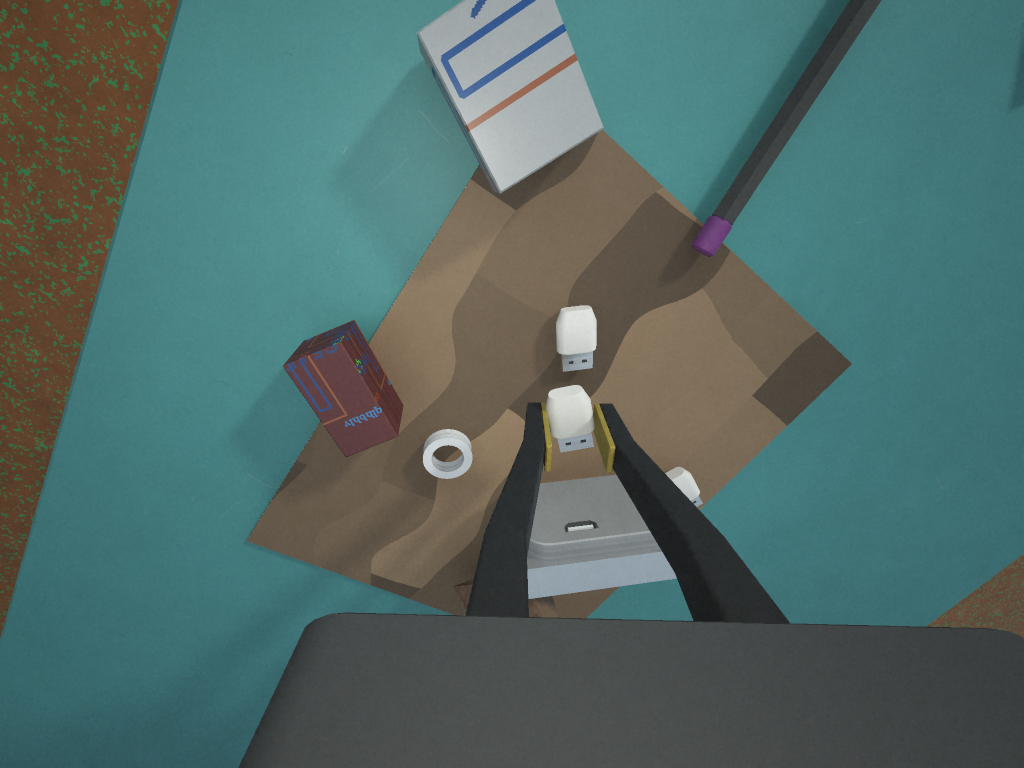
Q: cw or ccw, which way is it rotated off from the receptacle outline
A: cw
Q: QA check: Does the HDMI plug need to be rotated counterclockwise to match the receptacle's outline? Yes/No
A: Yes
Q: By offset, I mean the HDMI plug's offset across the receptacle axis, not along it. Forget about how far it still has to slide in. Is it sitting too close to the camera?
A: No
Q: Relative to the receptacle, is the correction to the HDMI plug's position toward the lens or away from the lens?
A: Toward the lens
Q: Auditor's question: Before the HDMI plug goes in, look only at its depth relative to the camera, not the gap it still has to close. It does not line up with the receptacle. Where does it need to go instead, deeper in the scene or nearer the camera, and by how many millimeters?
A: Nearer the camera, 8 mm
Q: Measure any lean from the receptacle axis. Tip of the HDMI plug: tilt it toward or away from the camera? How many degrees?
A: Toward, 9°
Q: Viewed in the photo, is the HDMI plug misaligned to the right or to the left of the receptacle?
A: Left
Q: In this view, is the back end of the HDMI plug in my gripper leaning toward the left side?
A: Yes
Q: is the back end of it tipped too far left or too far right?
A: left
